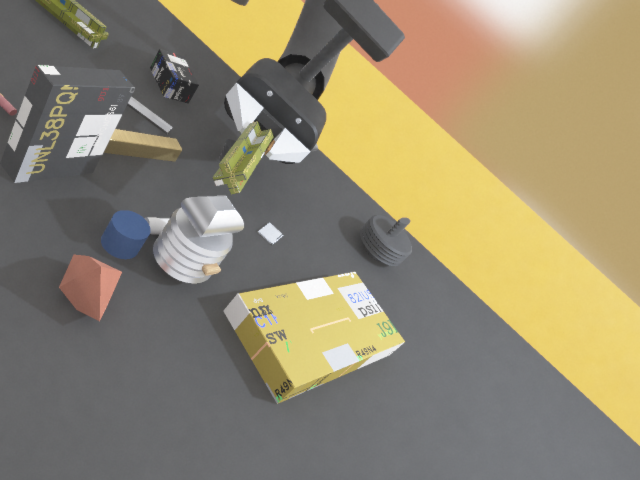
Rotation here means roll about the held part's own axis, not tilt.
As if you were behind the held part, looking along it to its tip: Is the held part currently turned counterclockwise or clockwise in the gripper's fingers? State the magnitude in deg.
31 degrees counterclockwise
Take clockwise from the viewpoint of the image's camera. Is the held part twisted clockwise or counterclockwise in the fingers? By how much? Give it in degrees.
31 degrees clockwise
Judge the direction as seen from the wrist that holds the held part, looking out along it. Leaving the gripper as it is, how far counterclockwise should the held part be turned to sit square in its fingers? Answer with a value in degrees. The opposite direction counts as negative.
-31
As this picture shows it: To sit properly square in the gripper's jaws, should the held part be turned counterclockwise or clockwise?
Counterclockwise
